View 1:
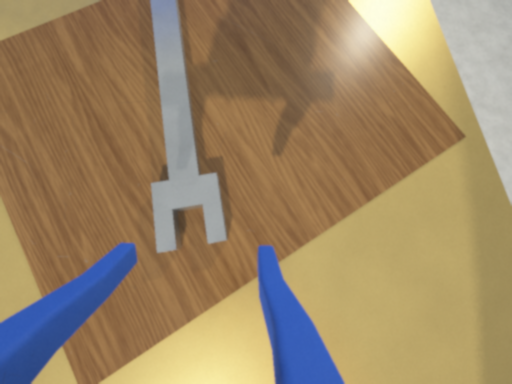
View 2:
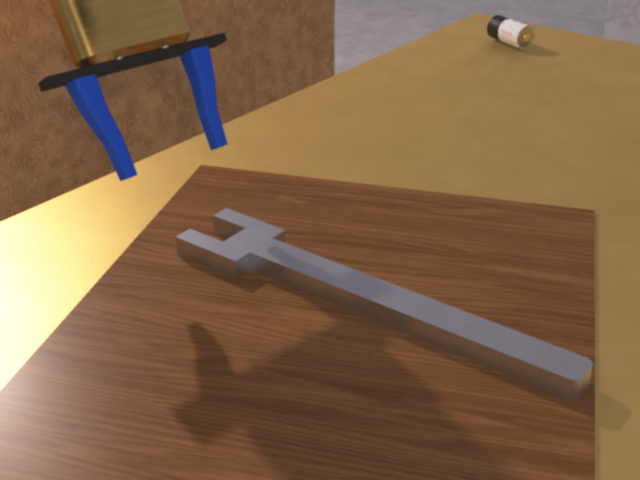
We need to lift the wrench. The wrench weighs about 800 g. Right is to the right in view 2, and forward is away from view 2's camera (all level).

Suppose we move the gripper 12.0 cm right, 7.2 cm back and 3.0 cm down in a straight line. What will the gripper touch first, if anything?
Nothing
